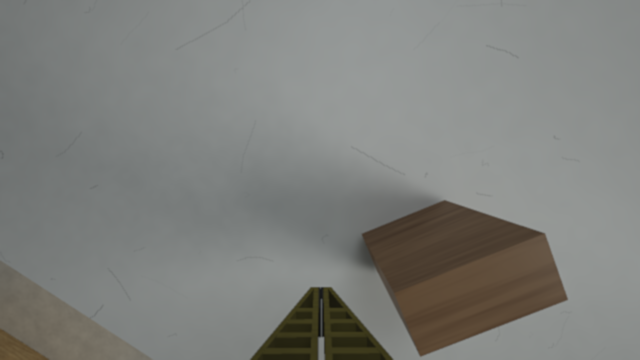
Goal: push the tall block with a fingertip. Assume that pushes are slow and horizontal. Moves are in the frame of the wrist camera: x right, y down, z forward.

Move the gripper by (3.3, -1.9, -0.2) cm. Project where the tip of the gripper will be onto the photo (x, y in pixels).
(391, 260)

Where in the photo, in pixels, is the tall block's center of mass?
(435, 257)

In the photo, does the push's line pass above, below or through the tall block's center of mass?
Above it

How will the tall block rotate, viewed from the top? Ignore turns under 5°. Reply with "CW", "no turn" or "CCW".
CW
